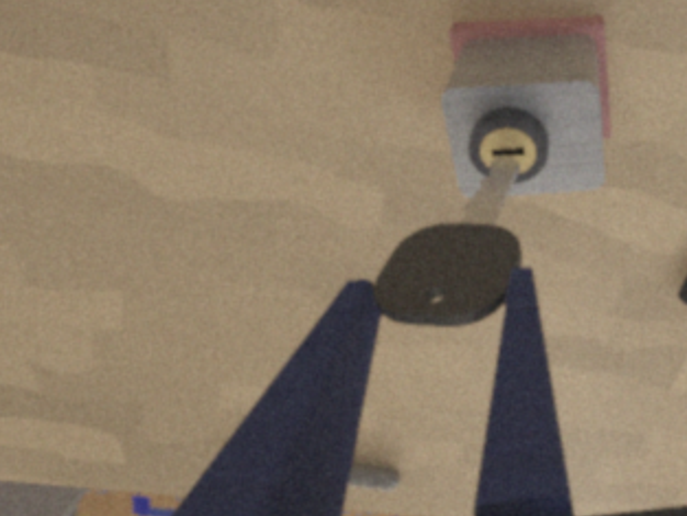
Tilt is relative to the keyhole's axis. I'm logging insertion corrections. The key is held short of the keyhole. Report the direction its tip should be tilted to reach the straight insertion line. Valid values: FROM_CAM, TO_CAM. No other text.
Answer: FROM_CAM
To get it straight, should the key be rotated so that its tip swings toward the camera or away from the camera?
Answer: Away from the camera
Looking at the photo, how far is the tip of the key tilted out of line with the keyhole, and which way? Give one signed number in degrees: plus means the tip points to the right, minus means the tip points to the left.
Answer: 10°
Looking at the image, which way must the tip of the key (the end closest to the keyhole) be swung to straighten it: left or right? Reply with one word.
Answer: left
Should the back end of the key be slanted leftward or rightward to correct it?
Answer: It should be slanted rightward.
